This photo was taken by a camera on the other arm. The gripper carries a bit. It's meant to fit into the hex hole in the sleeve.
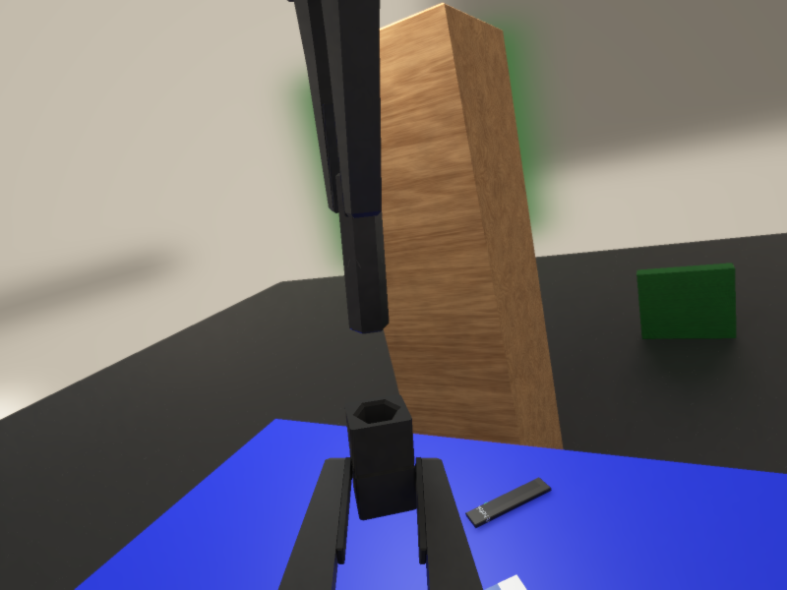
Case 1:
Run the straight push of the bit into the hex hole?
Yes. It's lined up and straight, so guide it straight in.
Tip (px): (369, 327)
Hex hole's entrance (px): (377, 410)
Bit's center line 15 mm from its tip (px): (364, 266)
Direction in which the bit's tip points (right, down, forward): [0.06, 0.96, 0.27]
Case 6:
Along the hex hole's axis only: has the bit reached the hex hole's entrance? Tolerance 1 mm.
No
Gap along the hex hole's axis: 2.23 cm
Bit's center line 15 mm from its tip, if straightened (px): (364, 266)
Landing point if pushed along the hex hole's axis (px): (376, 411)
